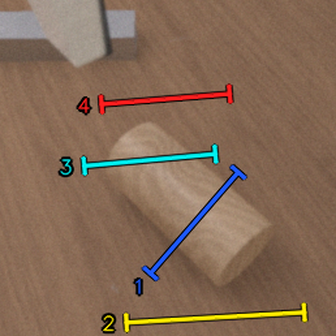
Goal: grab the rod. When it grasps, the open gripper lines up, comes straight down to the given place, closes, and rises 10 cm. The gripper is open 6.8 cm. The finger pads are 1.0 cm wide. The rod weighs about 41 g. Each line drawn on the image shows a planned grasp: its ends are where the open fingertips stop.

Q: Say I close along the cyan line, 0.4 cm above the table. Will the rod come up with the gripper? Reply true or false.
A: false
